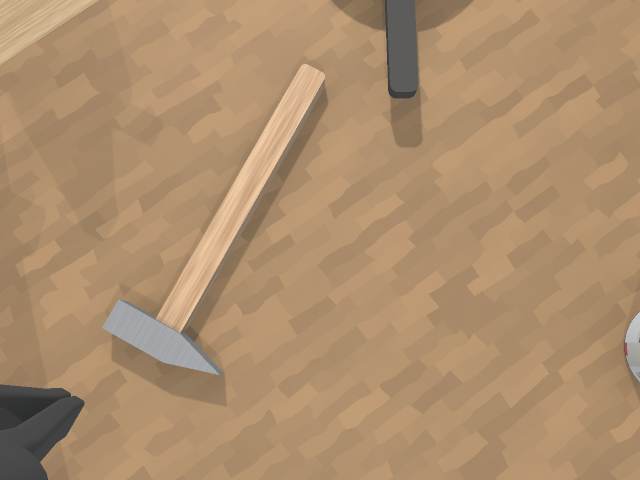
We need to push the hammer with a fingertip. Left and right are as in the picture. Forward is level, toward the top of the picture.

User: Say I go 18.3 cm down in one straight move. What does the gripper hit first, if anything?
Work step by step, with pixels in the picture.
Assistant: Path of the gripper's tip: [61, 412] to [155, 387]
Height above the table: 19.7 cm to 1.4 cm
Nothing is in the way.
Answer: Nothing
